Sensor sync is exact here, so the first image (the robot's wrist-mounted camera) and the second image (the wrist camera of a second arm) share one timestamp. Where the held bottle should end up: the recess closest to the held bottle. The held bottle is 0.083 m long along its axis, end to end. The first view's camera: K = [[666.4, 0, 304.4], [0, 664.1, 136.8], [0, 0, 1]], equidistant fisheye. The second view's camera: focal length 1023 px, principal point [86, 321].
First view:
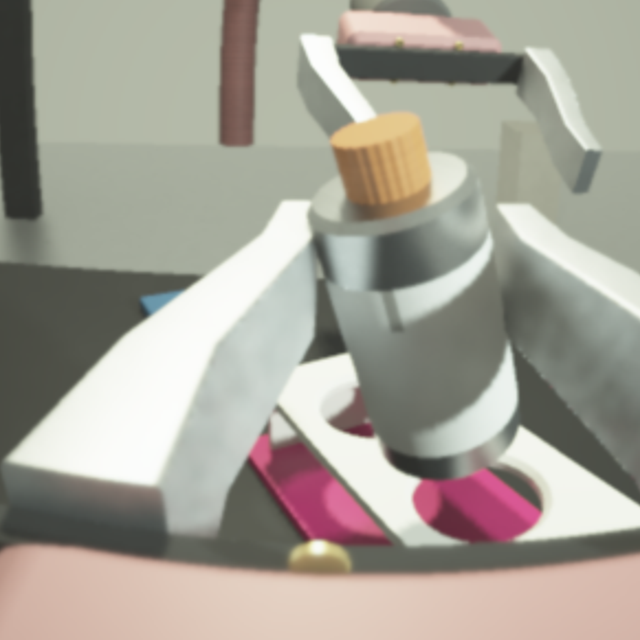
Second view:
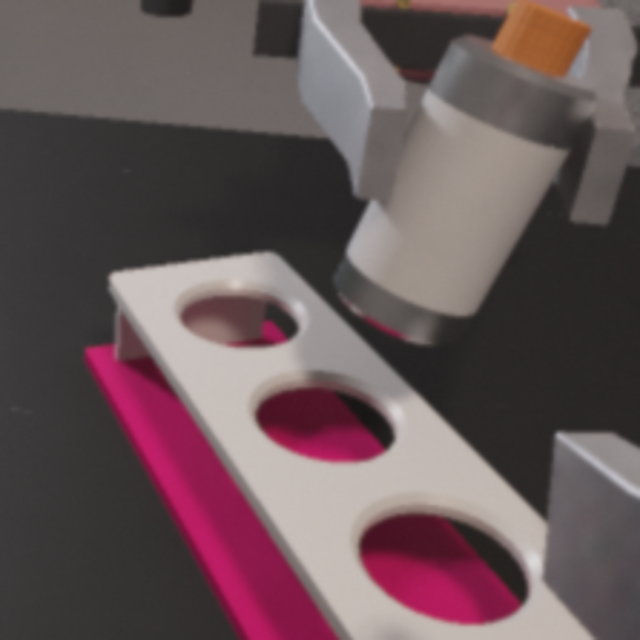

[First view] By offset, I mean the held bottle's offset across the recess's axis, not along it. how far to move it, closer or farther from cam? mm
farther, 12 mm
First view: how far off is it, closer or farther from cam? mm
closer, 12 mm
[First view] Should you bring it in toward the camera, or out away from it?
Out away from it
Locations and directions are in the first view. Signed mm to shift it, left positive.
-11 mm
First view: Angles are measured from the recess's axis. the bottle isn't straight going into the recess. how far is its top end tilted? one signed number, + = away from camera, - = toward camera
-11°
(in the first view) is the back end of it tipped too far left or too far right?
left
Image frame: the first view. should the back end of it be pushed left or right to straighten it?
right
